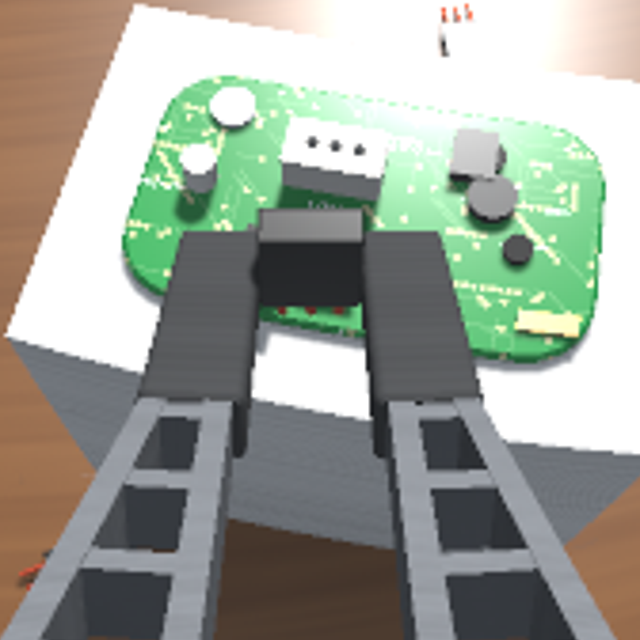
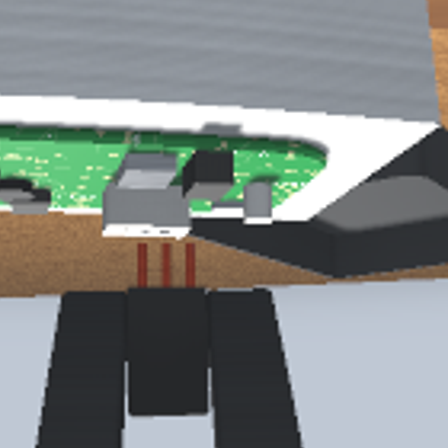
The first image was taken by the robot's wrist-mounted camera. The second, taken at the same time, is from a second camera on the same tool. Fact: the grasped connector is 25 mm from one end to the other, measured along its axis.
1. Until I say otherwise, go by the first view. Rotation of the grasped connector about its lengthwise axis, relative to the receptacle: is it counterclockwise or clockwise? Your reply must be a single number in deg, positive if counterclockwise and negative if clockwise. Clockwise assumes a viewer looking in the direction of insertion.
12
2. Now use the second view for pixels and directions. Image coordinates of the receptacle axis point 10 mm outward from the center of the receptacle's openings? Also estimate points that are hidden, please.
[146, 286]
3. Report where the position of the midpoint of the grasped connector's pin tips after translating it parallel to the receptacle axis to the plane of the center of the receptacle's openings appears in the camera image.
[165, 184]
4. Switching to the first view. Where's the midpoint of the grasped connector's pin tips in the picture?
[310, 310]
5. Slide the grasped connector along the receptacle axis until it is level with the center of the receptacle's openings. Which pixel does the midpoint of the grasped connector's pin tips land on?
[310, 335]
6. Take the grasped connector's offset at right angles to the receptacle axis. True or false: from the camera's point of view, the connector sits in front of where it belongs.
True
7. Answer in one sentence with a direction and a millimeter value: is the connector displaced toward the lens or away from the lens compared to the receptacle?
It is displaced 30 mm toward the lens.
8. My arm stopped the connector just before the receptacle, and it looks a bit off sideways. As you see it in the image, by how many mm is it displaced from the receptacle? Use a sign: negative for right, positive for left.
+3 mm
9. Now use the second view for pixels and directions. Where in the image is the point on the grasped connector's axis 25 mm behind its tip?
[168, 414]
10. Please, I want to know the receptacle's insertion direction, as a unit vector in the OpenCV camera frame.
[-0.01, -0.98, 0.17]
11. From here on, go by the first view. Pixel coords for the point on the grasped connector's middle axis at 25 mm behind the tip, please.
[310, 226]
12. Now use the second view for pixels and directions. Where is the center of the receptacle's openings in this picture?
[145, 231]
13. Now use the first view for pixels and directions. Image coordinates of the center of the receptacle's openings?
[335, 146]
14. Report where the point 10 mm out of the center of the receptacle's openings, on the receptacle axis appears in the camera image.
[337, 111]
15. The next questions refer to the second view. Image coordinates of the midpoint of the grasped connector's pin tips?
[165, 243]
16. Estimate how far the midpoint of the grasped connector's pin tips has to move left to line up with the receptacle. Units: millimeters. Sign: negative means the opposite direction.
3
